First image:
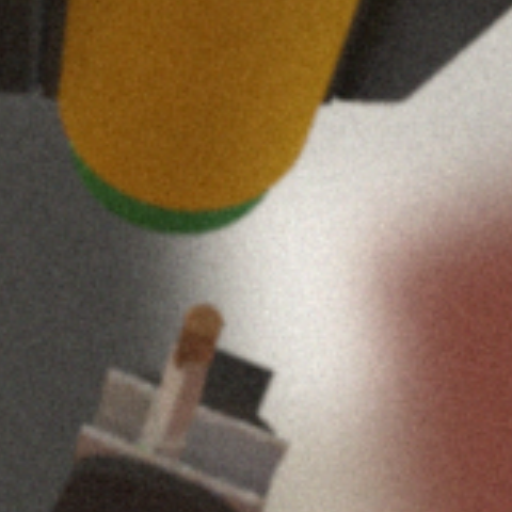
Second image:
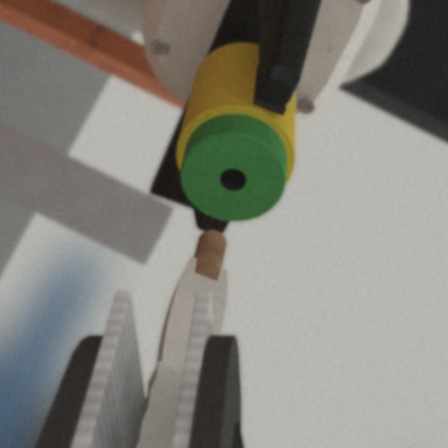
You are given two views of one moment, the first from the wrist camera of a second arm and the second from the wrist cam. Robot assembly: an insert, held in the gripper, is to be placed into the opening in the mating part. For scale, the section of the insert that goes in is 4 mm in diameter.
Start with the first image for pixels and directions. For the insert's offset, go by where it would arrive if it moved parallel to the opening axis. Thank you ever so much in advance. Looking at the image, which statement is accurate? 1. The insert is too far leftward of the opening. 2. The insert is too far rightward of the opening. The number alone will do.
2

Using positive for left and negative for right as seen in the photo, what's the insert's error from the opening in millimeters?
-7 mm
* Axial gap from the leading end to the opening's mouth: 27 mm
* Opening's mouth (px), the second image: (233, 179)
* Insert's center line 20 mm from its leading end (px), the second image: (188, 344)
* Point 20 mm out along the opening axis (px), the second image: (223, 251)
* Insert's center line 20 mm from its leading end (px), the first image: (175, 402)

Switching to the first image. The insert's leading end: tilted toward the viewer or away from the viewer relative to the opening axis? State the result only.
Away

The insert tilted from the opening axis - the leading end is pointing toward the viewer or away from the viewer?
Away
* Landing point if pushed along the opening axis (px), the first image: (250, 182)
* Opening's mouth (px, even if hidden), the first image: (175, 146)
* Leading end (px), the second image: (212, 241)
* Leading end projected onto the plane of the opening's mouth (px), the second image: (227, 143)
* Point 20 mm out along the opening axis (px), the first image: (149, 256)

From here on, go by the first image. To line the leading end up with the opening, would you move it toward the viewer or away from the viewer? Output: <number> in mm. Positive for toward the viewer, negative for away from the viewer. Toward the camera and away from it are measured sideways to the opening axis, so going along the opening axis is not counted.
-2

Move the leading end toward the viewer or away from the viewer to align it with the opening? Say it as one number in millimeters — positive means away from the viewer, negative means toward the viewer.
2

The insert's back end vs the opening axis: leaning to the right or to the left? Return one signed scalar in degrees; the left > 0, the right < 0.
0

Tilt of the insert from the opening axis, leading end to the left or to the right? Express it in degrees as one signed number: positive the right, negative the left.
0
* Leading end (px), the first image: (205, 319)
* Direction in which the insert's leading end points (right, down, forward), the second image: [0.05, -0.51, 0.86]

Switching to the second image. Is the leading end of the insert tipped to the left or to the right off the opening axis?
Right
